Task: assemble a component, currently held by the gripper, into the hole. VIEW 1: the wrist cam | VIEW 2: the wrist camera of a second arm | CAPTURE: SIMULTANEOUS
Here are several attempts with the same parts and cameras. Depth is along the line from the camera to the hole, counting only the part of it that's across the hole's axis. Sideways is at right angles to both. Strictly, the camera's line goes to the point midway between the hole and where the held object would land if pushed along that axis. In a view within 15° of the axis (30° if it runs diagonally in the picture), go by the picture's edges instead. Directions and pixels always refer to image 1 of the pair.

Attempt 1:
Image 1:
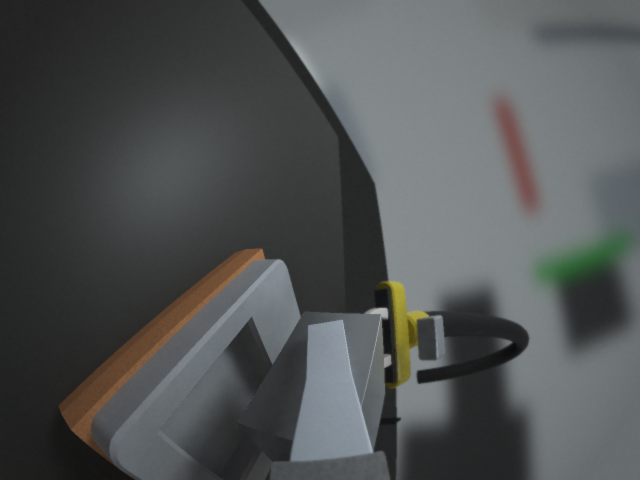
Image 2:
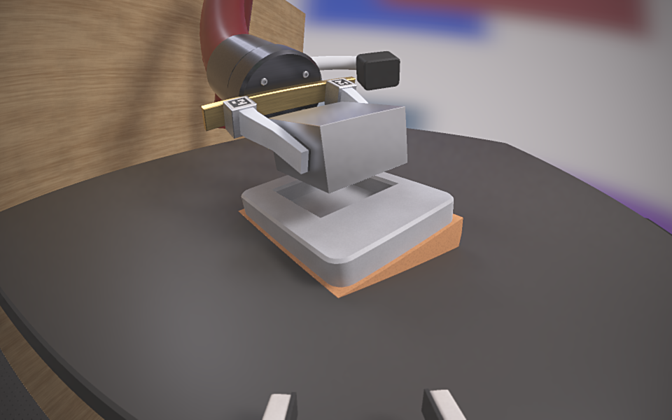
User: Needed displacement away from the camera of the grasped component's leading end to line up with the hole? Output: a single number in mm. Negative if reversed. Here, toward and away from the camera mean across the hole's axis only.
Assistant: -9.2
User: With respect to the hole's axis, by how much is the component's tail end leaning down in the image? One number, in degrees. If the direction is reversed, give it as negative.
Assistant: 0
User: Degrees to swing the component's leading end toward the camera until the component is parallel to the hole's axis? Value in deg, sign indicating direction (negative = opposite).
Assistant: 0
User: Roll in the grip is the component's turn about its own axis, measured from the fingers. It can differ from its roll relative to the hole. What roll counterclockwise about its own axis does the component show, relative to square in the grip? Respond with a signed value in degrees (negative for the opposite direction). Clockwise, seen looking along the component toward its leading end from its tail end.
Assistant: 0
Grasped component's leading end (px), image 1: (295, 401)
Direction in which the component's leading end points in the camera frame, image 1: [-0.94, 0.05, 0.35]

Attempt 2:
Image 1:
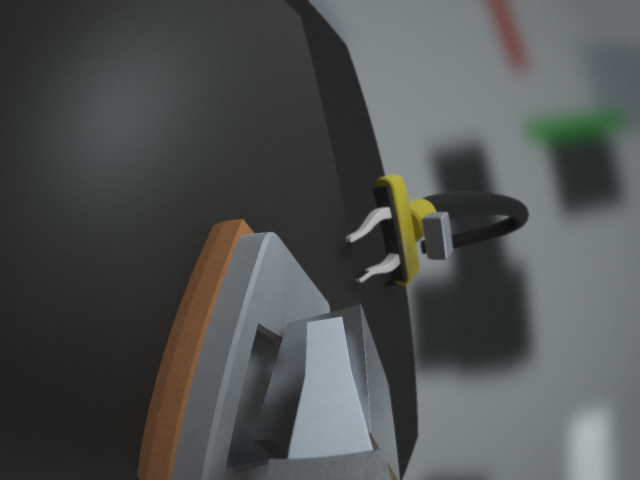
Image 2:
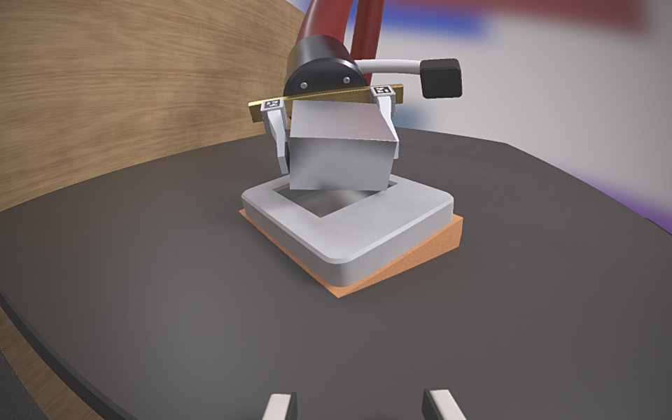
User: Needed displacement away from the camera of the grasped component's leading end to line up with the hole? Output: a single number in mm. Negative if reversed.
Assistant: 4.1
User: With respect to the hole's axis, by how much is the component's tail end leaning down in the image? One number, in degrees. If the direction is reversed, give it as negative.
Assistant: -16
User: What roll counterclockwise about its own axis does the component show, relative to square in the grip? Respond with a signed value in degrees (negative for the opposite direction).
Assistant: -1
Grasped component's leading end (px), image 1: (303, 411)
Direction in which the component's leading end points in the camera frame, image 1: [-0.93, 0.30, 0.19]

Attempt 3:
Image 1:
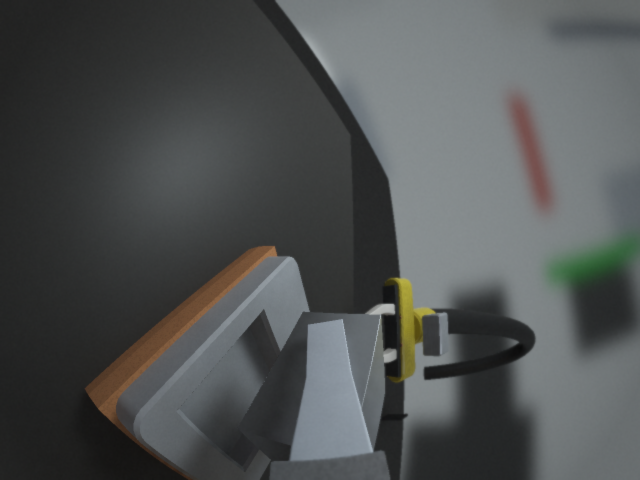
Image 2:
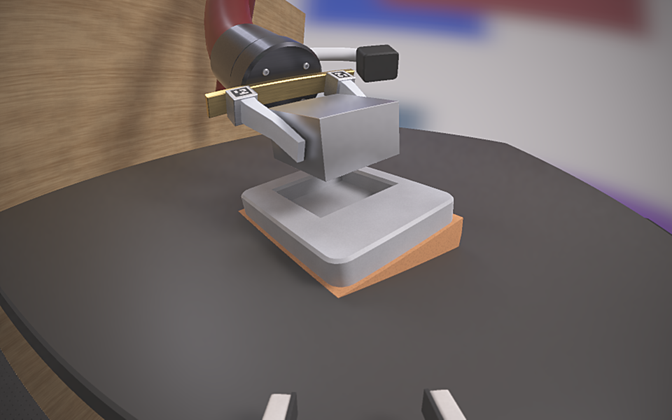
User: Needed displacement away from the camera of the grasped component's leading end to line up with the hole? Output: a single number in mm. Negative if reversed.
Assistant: 0.0
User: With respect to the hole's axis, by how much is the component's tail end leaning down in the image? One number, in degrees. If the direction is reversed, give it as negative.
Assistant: -3
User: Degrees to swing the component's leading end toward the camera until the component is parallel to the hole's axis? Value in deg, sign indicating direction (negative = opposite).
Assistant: -1
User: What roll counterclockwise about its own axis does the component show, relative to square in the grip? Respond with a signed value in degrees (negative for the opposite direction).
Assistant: 2
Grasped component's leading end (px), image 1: (295, 401)
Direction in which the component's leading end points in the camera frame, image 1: [-0.94, 0.05, 0.35]

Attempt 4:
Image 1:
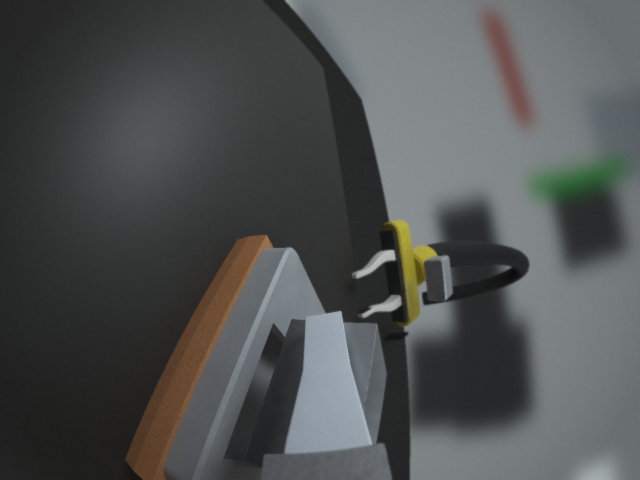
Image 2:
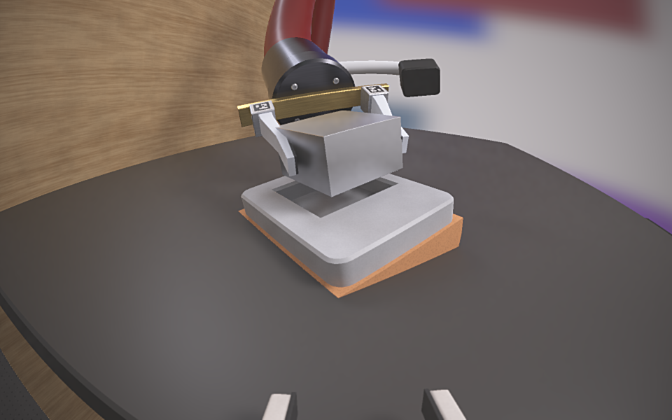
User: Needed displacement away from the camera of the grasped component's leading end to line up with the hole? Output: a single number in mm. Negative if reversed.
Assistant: 5.5
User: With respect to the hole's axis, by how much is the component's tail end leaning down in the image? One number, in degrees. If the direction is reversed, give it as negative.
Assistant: 0
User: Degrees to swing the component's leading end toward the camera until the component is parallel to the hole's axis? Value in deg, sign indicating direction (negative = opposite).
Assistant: 0
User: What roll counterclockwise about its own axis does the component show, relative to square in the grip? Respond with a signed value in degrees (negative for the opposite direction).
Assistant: 20
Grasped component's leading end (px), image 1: (296, 404)
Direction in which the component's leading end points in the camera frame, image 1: [-0.94, 0.05, 0.35]

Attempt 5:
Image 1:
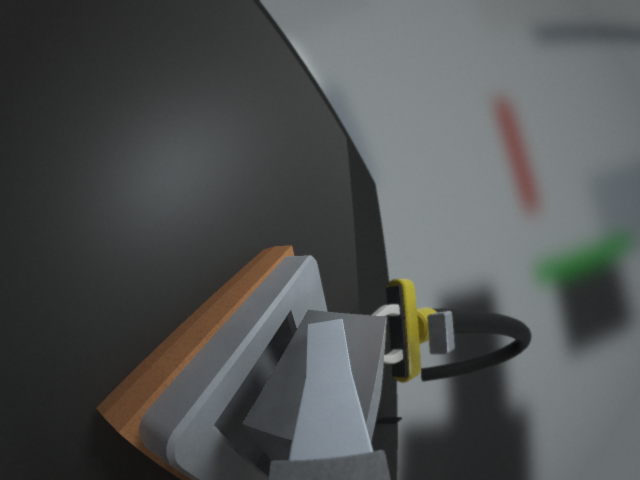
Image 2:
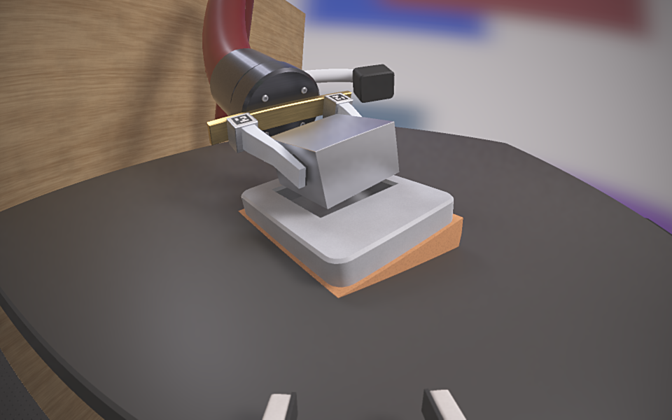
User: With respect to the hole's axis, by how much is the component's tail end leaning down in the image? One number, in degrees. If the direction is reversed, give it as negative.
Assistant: 2
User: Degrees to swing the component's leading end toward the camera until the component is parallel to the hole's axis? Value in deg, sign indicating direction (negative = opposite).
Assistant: -4
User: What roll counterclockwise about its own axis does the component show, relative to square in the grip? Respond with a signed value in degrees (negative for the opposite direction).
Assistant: 0
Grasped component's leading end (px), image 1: (294, 399)
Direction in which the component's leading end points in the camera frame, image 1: [-0.95, -0.02, 0.32]
